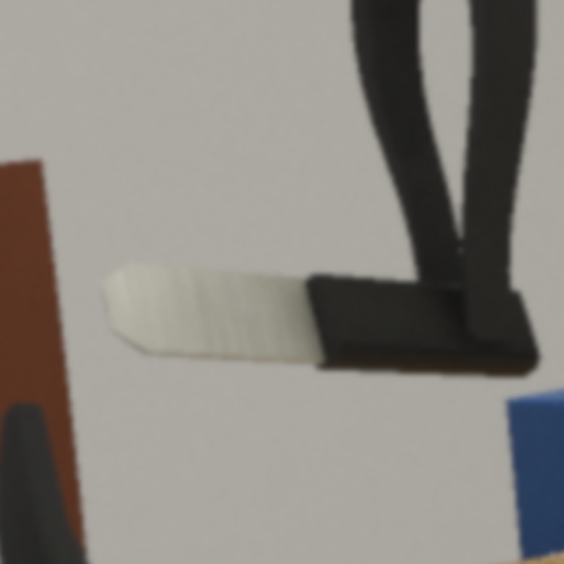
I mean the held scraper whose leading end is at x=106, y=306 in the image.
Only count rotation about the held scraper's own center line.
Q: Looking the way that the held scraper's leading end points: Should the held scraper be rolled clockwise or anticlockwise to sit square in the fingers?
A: anticlockwise
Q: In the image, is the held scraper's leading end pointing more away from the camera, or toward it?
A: toward
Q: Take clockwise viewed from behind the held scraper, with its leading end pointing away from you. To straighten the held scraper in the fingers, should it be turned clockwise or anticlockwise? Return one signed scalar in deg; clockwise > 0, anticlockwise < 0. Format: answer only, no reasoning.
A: -18
